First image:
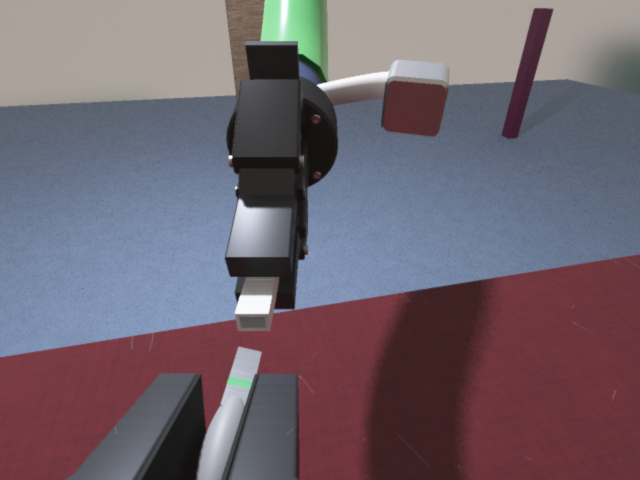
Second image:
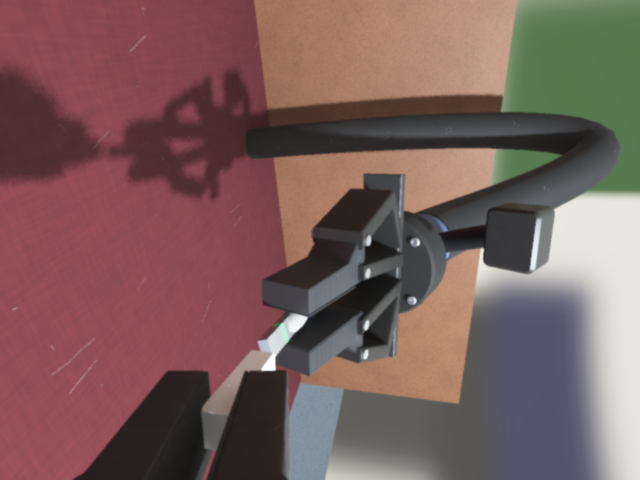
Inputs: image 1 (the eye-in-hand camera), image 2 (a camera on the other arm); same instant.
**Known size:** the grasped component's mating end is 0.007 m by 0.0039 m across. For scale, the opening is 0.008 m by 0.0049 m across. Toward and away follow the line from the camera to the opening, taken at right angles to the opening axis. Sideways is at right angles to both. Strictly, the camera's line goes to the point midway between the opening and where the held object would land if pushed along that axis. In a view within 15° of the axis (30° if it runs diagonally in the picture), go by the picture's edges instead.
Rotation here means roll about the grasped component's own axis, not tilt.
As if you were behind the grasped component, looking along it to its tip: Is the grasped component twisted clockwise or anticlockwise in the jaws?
clockwise
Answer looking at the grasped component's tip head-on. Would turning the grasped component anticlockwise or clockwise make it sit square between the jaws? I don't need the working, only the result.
clockwise
